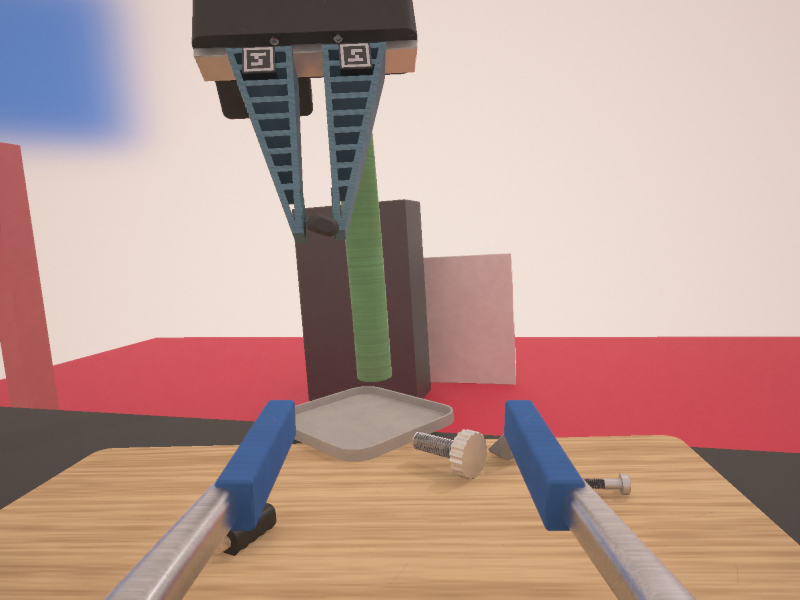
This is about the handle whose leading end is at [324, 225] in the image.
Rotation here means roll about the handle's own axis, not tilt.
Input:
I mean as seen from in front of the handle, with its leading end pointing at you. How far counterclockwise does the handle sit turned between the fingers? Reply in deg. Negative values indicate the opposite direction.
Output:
-23
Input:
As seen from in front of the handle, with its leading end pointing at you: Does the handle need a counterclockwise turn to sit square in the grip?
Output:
Yes
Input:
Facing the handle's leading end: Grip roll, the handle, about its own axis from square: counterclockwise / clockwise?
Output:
Clockwise
